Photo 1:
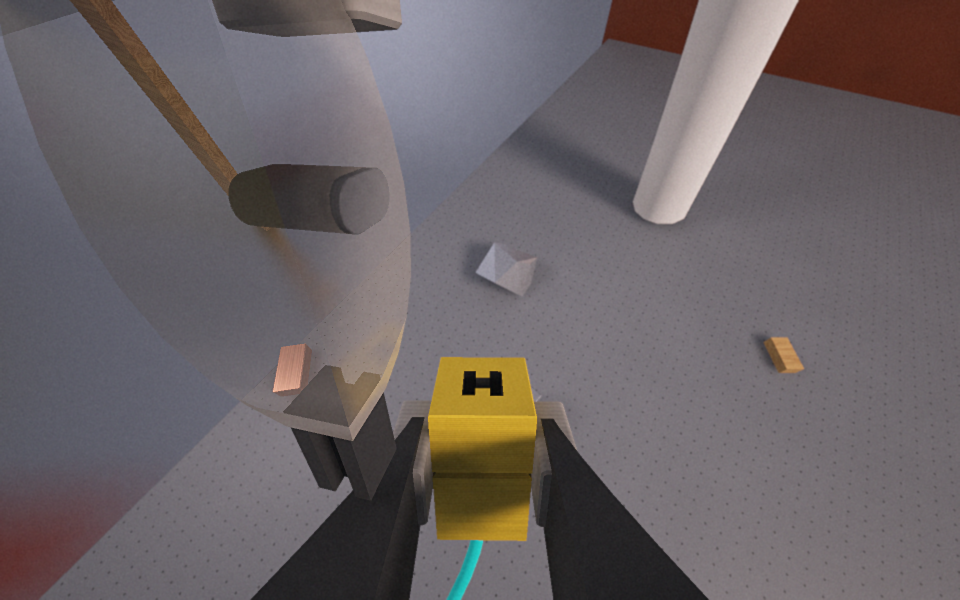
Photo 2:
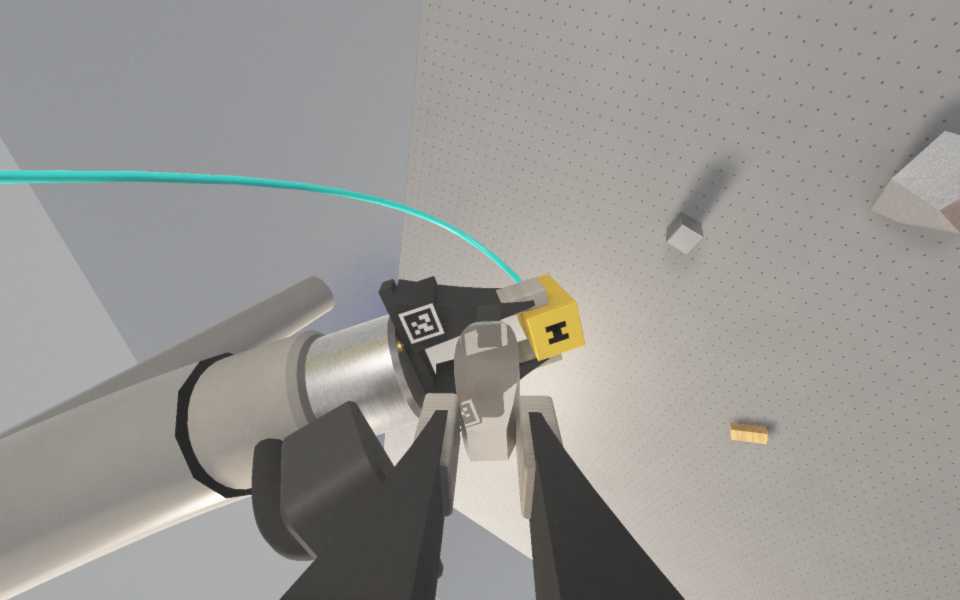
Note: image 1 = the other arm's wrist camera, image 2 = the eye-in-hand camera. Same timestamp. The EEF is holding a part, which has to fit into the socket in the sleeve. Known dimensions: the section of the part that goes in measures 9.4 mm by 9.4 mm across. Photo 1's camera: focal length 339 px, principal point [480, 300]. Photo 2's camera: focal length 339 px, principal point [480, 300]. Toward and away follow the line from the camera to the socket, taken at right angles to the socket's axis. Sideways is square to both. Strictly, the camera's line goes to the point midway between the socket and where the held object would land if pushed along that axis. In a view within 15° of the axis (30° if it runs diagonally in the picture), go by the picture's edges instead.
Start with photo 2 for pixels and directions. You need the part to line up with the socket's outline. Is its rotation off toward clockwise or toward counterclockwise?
It's off toward clockwise.
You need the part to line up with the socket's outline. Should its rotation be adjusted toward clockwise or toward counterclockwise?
It should be adjusted toward counterclockwise.
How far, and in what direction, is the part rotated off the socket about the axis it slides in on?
13 degrees clockwise
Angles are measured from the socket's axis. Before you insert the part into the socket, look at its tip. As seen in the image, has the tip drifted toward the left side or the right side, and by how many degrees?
The right side, 9 degrees
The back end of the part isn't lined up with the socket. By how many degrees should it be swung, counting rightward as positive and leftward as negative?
+9°
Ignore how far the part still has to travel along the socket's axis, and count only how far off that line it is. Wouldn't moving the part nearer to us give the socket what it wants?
No
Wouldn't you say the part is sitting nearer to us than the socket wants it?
Yes
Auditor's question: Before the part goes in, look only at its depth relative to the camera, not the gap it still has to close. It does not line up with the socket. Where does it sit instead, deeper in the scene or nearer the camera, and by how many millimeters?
Nearer the camera, 25.8 mm
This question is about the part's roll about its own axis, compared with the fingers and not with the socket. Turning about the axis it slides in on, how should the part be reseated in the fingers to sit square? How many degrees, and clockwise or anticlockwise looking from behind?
4 degrees clockwise
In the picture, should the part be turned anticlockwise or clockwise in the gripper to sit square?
clockwise
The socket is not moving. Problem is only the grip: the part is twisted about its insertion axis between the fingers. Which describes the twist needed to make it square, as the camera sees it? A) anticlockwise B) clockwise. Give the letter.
B
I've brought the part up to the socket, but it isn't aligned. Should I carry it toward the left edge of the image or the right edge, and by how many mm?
The right edge, 22.7 mm
